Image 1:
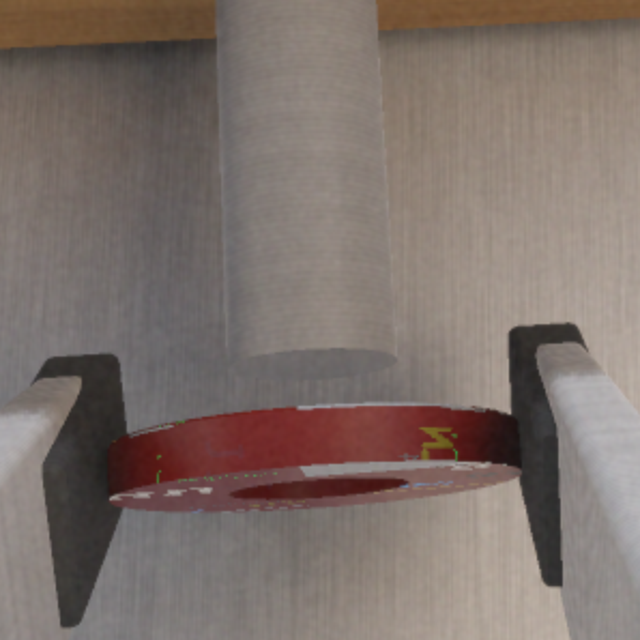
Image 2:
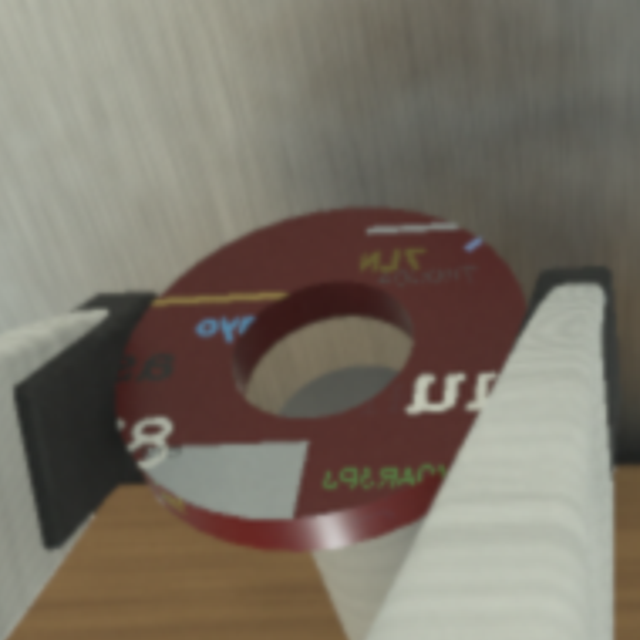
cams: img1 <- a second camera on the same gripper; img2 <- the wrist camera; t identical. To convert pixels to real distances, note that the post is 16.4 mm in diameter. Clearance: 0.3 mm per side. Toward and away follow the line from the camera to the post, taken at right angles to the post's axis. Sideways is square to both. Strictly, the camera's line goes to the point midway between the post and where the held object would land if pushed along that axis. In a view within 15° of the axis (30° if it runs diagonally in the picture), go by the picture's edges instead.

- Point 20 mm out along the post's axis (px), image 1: (322, 576)
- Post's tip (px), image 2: (351, 427)
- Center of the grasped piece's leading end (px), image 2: (334, 382)
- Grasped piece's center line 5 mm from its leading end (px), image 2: (322, 346)
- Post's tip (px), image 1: (312, 365)
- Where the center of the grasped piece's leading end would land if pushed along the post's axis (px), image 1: (314, 365)
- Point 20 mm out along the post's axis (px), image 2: (302, 285)

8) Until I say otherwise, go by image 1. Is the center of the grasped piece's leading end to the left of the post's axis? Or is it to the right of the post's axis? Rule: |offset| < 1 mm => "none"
none
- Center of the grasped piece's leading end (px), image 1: (317, 436)
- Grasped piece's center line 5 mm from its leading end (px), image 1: (319, 488)
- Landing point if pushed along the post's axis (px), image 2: (350, 427)
